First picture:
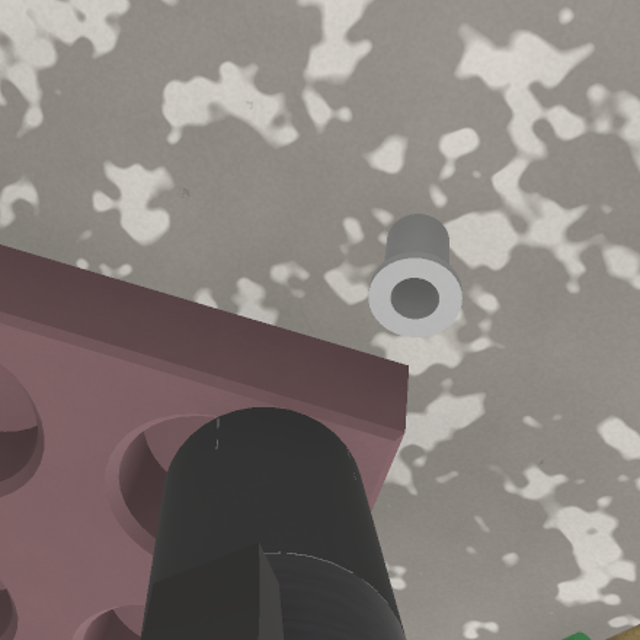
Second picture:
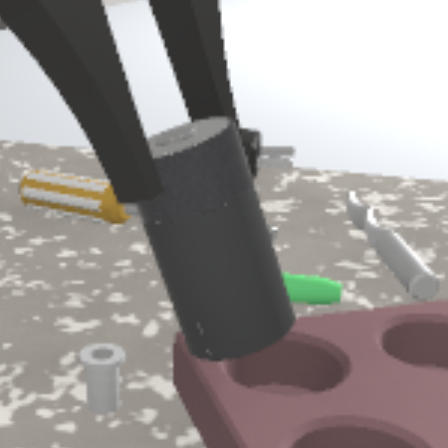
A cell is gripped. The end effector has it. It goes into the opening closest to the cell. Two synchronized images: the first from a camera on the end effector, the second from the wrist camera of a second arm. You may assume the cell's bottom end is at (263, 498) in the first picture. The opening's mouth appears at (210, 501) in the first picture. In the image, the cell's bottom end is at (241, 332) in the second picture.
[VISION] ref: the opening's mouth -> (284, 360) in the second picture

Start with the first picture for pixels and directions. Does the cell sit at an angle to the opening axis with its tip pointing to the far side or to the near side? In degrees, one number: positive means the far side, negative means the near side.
17
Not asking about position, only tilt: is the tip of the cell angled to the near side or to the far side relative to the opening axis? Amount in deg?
Far side, 17°
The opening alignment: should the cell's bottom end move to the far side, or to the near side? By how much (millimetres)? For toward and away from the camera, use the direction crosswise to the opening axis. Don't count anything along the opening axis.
Far side, 10.4 mm
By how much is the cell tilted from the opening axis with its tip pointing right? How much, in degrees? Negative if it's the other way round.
-7
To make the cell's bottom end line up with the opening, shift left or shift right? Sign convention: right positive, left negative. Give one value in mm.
-8.6
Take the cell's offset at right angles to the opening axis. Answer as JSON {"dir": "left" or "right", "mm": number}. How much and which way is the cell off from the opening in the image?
{"dir": "right", "mm": 8.6}
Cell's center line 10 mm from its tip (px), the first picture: (264, 530)
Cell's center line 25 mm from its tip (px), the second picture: (215, 256)
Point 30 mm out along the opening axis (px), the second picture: (289, 266)
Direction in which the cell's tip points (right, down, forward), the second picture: [0.33, 0.88, 0.36]
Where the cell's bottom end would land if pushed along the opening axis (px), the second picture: (240, 352)
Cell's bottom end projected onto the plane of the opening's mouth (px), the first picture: (269, 471)
